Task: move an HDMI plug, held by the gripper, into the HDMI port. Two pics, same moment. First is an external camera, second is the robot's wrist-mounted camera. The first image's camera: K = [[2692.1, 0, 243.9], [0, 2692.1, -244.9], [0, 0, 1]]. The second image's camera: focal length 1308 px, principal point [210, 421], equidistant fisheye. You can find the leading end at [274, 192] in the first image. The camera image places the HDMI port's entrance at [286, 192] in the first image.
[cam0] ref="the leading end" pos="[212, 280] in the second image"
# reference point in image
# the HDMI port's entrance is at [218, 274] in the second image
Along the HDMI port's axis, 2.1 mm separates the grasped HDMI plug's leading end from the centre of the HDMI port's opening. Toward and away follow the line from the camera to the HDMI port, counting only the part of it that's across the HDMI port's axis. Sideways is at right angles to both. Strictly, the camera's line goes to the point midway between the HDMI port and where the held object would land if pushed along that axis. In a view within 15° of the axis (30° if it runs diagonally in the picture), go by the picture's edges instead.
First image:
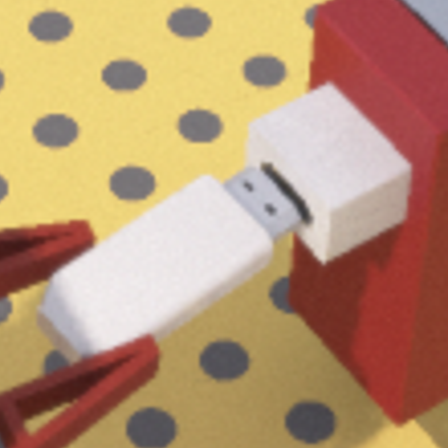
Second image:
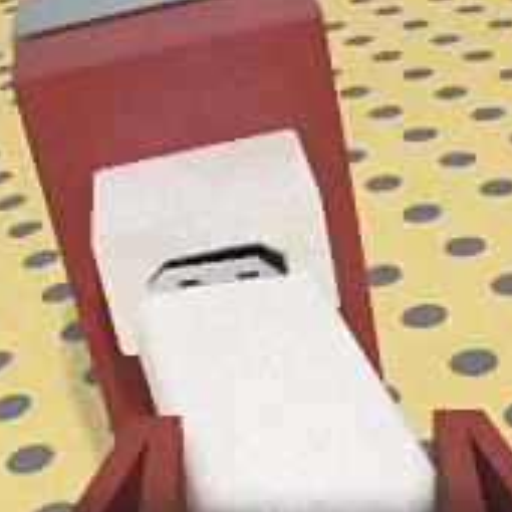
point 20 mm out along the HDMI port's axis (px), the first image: [195, 240]
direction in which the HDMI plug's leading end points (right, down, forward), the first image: [0.73, -0.41, 0.55]
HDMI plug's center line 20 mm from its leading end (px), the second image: [254, 372]
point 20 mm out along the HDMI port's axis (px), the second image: [235, 370]
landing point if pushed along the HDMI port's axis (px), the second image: [210, 271]
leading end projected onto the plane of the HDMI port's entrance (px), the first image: [284, 187]
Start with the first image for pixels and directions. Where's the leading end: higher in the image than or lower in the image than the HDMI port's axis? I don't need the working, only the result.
higher
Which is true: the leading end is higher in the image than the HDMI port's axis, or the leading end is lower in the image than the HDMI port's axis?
higher
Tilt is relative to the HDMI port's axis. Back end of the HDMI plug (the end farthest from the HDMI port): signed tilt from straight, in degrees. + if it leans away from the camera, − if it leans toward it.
-4°
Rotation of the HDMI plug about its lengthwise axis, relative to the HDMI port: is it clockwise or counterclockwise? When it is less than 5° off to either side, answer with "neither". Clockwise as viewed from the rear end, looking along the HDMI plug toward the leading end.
clockwise
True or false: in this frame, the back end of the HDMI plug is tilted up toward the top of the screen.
False
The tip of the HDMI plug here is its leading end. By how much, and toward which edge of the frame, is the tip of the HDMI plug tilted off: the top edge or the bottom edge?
6° toward the top edge
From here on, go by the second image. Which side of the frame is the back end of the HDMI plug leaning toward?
Right
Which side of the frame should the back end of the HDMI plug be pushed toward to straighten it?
Left
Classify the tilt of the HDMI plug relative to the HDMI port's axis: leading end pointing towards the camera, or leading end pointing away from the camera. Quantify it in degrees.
0°
